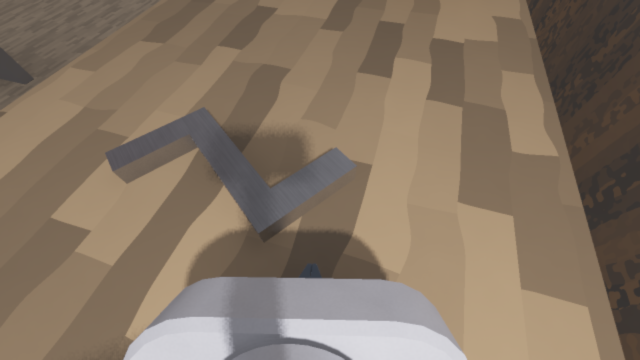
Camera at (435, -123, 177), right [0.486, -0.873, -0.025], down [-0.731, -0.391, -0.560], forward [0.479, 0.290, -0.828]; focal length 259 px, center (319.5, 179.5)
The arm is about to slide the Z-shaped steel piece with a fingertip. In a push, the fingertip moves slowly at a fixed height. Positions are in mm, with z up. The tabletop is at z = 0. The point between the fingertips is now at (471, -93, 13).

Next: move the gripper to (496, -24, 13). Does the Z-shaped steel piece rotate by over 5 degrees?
No

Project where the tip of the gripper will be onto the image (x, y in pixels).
(248, 191)
